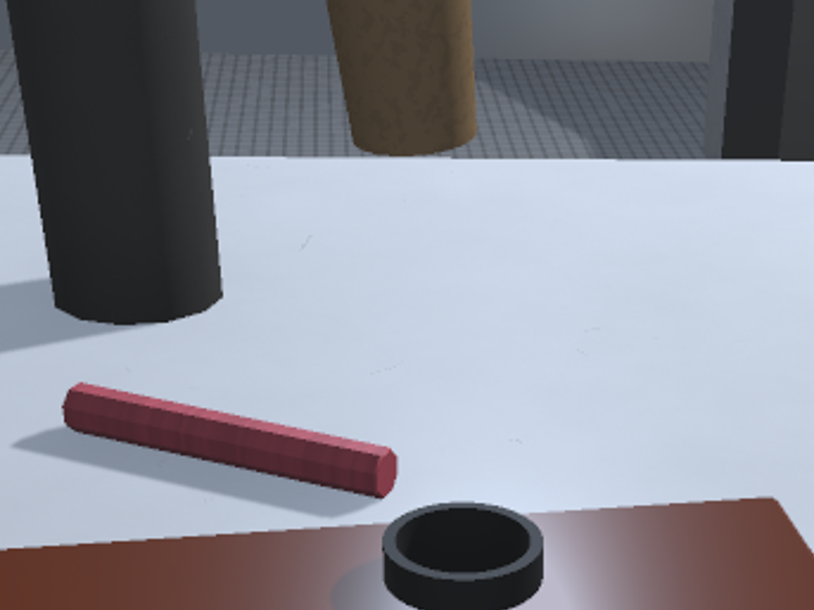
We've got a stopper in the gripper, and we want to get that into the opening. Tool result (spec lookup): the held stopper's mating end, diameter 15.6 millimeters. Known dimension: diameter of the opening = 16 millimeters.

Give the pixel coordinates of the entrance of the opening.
[463, 539]

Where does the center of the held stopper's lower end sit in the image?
[414, 135]

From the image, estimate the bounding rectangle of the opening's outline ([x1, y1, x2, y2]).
[395, 507, 530, 573]

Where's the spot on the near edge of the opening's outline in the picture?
[464, 573]

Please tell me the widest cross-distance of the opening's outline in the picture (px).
136

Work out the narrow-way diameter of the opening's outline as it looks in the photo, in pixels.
65

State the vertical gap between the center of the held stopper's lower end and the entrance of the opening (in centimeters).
4.2

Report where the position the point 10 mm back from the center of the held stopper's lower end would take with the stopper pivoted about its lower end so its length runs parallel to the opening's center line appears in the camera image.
[412, 38]

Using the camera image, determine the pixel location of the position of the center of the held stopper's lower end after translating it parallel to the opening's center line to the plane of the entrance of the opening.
[423, 483]

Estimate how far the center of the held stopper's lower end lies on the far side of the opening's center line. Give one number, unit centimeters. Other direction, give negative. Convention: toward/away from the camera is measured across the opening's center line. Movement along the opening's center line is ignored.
1.5

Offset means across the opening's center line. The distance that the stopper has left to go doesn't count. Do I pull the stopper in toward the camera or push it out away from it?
Pull it in toward the camera, 15 mm.

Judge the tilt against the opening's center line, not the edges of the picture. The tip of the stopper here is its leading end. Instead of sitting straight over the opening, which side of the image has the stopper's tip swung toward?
Right

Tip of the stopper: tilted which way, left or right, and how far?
5° to the right

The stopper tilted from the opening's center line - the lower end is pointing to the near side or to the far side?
far side

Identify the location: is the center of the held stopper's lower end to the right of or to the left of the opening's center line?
left

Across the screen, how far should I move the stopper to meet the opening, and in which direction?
5 mm to the right
